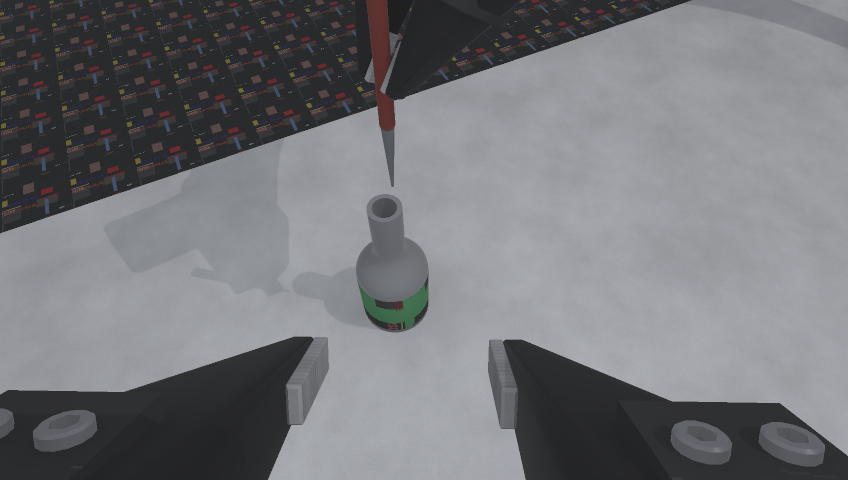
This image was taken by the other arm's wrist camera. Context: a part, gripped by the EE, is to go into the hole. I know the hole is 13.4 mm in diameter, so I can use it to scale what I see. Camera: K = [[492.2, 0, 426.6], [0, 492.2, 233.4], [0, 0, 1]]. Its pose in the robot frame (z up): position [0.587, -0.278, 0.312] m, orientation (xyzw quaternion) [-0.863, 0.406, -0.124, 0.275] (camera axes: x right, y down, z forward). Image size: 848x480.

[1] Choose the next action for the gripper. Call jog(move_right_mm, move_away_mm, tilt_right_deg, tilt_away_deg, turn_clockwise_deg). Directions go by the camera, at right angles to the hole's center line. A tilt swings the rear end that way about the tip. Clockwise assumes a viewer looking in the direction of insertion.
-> jog(-5.3, 10.5, -1, 0, 0)
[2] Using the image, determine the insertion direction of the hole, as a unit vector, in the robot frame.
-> [0.00, 0.00, -1.00]
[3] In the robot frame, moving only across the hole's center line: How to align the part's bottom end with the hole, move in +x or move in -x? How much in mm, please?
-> 3.2 mm +x
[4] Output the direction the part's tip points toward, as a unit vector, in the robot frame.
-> [-0.01, 0.01, -1.00]
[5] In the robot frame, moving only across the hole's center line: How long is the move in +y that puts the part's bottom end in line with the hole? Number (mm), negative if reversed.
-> 11.3
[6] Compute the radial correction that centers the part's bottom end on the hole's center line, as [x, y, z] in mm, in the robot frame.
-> [3.2, 11.3, 0.0]
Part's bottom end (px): (392, 186)
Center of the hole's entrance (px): (384, 207)
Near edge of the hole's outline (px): (385, 217)
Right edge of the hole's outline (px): (397, 206)
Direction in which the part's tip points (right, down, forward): [0.00, 0.58, 0.82]
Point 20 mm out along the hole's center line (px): (381, 182)
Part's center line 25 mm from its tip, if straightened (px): (388, 147)
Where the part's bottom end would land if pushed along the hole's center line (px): (396, 222)
